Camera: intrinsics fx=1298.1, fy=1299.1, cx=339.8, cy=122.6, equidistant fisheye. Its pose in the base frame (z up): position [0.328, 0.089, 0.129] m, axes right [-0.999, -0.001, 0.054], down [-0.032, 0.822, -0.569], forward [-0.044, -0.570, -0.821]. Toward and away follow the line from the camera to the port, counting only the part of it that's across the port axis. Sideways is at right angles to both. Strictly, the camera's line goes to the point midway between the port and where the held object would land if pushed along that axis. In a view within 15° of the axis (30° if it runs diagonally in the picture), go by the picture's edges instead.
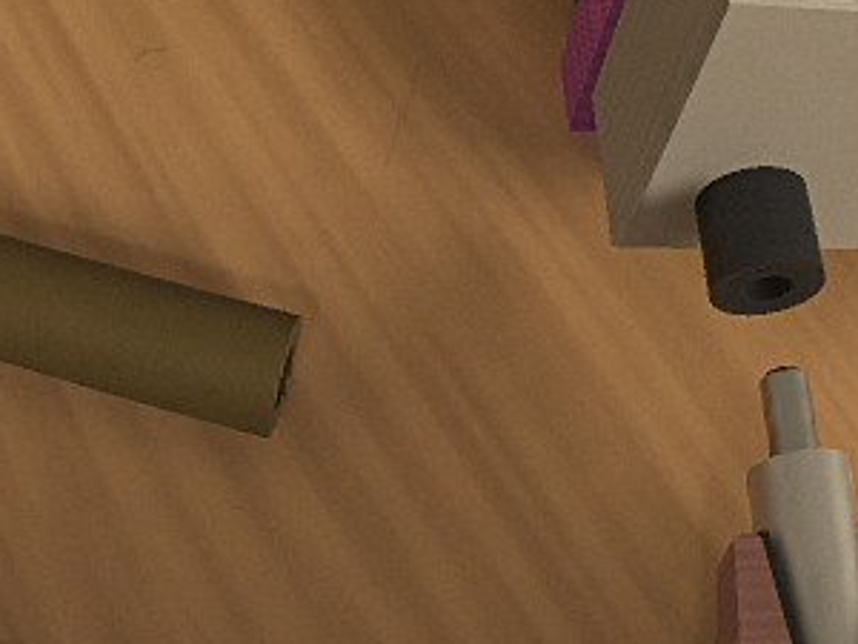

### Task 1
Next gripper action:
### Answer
It's lined up and straight, so guide it straight in.
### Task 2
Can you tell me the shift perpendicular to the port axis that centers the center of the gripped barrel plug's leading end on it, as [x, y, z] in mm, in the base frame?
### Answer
[-0.1, 0.0, -0.2]
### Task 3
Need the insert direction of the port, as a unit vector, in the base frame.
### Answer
[0.00, -1.00, 0.00]
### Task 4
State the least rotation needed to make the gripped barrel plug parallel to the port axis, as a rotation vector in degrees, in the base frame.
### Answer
[0, 0, 0]
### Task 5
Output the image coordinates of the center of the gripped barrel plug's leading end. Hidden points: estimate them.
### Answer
[782, 373]
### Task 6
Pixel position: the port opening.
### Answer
[767, 288]
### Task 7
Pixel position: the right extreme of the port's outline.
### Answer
[793, 283]
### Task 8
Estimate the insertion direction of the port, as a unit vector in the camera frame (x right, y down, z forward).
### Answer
[0.00, -0.82, 0.57]
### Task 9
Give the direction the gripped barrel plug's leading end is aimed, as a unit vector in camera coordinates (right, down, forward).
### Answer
[0.00, -0.82, 0.57]
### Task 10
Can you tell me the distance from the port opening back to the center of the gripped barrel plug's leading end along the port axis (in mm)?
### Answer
10.5
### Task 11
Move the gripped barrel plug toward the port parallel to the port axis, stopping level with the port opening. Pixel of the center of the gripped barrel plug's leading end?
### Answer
[767, 287]
